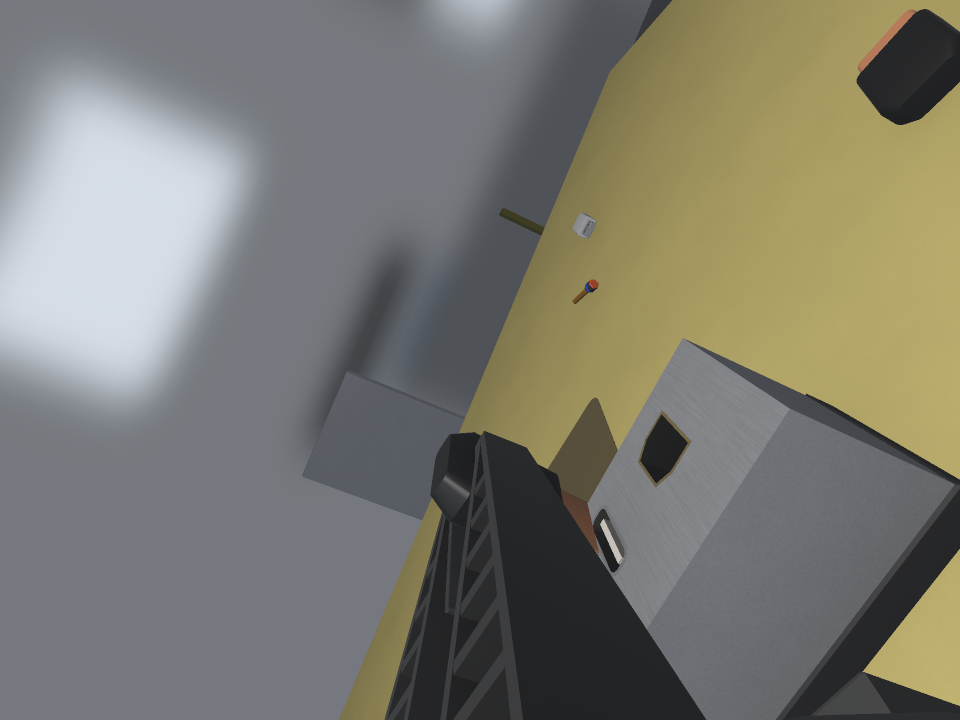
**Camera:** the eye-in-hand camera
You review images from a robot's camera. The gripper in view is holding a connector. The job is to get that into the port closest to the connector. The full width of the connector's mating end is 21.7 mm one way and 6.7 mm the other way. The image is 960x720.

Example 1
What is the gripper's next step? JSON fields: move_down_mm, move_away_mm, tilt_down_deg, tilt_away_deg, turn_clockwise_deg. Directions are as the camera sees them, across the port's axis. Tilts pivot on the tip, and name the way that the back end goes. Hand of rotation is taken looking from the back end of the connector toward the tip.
{"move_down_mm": -0.9, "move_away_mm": 1.6, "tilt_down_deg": 5, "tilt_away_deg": 3, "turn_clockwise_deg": -9}
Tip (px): [586, 534]
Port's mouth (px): [607, 538]
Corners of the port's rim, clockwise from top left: [603, 505], [626, 554], [613, 576], [591, 525]
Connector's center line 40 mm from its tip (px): [451, 468]
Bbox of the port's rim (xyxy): [591, 505, 626, 576]
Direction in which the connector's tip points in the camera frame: [0.86, 0.46, 0.20]
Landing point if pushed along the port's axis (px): [609, 543]
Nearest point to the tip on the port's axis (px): [584, 529]
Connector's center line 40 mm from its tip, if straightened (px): [444, 480]
